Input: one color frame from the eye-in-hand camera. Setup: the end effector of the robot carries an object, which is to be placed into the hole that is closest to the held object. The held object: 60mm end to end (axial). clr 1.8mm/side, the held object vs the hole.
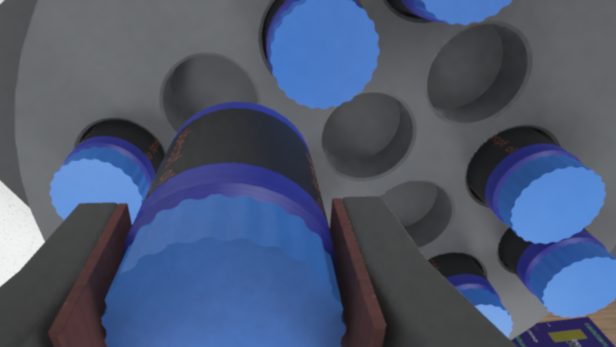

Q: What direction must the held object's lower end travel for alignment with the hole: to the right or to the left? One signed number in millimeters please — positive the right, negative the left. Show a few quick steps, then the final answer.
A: Leading end at x=240, y=169, hole at x=210, y=105
Gap along the axis ≈ 83.6 mm
Pushed straight in, it lands at x=247, y=88
Its miss has a component of 32.9 px to the right
Scale that way ≈ 2.22 px/mm
Offset = 32.9 / 2.22 = 14.8 mm
Final answer: -14.8
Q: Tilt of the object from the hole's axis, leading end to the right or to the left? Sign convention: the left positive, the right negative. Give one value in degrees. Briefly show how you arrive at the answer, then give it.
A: Leading end at x=240, y=169
50 mm back along its center line: x=228, y=291
If it were straight, that would be at x=229, y=291
The difference has a component of 0.5 px to the left
At about 5.56 px/mm, that's 0.5 / 5.56 = 0.1 mm
Its rear end leans asin(0.1 / 50) = 0° that way
Final answer: 0
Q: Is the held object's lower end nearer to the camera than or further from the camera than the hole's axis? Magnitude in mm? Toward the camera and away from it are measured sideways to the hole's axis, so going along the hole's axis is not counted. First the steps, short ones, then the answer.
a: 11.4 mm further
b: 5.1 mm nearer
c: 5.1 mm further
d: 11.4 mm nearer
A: Leading end at x=240, y=169, hole at x=210, y=105
Gap along the axis ≈ 83.6 mm
Pushed straight in, it lands at x=247, y=88
Its miss has a component of 24.7 px nearer to the camera
Scale that way ≈ 2.16 px/mm
Offset = 24.7 / 2.16 = 11.4 mm
Final answer: d
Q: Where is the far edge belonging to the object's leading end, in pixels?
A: x=226, y=222
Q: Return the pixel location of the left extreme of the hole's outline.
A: x=162, y=93
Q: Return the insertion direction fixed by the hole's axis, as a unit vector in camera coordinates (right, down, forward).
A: [0.00, -0.51, 0.86]
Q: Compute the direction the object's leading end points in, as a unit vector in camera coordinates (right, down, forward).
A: [0.00, -0.51, 0.86]
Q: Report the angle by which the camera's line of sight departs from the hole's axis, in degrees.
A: 18
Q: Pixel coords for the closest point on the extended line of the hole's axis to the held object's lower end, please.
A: x=181, y=193
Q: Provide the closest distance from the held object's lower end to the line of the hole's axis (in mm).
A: 18.7
